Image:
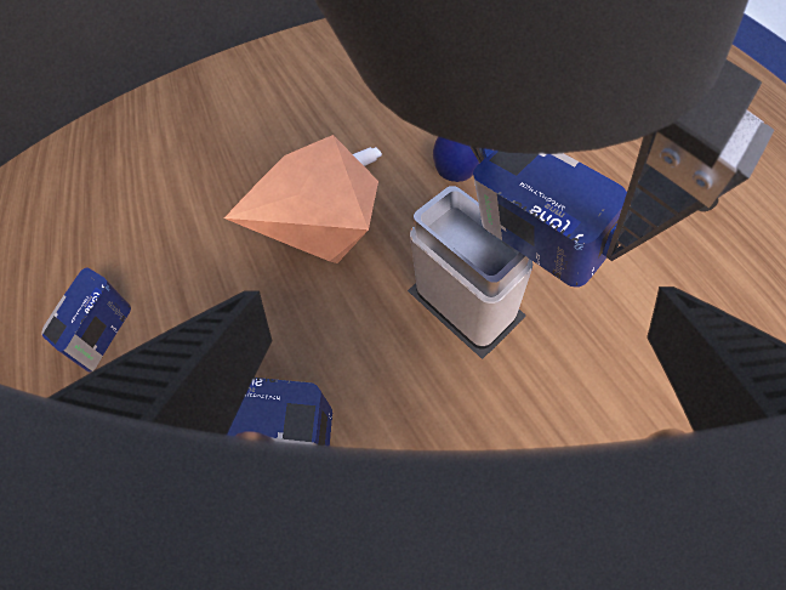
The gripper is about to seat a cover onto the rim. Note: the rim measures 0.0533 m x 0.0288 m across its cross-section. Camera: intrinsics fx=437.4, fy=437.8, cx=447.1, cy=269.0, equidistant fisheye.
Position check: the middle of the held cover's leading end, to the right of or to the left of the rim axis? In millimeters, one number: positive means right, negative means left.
+34.0

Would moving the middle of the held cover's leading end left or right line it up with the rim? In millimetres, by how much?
left, 34.0 mm

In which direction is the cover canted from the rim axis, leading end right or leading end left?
right

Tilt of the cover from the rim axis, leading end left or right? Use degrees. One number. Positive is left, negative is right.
-9.4

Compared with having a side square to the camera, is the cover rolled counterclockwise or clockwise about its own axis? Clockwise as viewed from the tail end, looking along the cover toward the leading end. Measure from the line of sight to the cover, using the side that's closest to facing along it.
clockwise

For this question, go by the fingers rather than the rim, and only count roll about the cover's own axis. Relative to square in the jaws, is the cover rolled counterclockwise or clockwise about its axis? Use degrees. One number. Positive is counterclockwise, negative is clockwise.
+0.4
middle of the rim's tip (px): (471, 230)
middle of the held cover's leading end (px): (547, 231)
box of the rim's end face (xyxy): [409, 183, 535, 286]
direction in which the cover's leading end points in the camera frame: [0.17, 0.50, 0.85]
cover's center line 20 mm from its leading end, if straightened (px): (556, 203)
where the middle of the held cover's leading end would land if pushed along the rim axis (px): (544, 240)
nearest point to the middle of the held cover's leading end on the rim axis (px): (472, 221)
